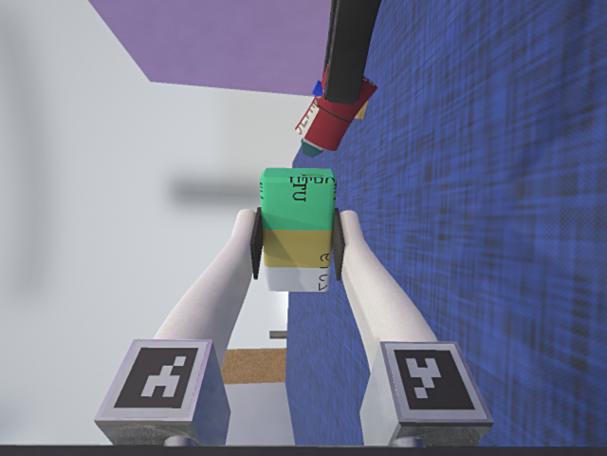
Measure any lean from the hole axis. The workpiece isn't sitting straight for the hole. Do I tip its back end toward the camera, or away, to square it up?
Away
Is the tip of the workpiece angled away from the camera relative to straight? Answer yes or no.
yes
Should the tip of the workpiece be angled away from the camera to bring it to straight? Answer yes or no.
no
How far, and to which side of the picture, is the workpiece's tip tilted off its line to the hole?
25° to the left
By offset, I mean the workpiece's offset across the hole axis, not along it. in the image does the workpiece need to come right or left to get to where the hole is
right
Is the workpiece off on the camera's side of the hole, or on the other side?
the other side
